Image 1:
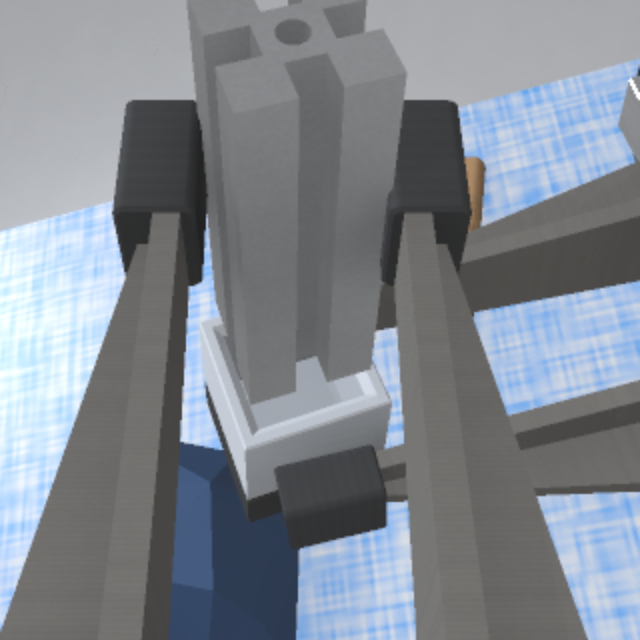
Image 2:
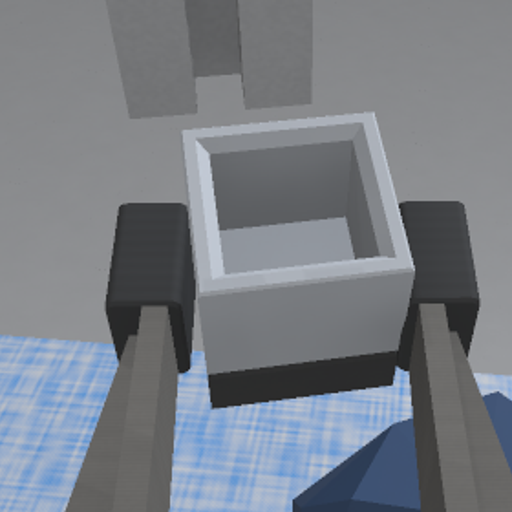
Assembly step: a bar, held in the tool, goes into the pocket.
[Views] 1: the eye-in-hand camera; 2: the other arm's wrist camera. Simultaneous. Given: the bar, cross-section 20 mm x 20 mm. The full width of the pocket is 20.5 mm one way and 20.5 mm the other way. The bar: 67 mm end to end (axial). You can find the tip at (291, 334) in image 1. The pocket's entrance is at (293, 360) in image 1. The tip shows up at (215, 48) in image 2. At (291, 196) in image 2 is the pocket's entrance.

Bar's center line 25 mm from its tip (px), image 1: (292, 245)
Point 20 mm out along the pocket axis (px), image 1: (294, 300)
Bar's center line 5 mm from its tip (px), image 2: (211, 15)
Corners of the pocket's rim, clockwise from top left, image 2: (208, 146), (353, 132), (381, 249), (223, 267)
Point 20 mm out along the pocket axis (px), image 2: (293, 91)
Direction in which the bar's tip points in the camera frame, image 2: [-0.02, 0.58, 0.82]
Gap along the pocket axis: 24.4 mm
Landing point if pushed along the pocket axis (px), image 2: (224, 181)
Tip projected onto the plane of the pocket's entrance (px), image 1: (290, 406)
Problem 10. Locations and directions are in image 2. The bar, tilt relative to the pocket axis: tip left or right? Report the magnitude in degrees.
Right, 1 degree
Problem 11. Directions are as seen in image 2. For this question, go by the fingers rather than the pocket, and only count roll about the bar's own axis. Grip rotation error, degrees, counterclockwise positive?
+18°
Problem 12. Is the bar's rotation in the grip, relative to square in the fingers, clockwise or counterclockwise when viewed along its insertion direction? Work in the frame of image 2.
Counterclockwise
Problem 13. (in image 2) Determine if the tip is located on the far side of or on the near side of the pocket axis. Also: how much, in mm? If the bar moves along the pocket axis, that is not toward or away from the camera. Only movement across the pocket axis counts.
Far side, 2.8 mm
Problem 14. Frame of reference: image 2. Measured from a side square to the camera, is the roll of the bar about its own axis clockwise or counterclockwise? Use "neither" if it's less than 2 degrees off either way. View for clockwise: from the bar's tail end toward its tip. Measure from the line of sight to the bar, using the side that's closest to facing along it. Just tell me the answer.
neither
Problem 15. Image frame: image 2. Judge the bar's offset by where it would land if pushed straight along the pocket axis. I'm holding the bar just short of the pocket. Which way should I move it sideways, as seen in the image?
Right.
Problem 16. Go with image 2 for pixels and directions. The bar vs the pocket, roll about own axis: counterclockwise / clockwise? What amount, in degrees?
Clockwise, 2 degrees
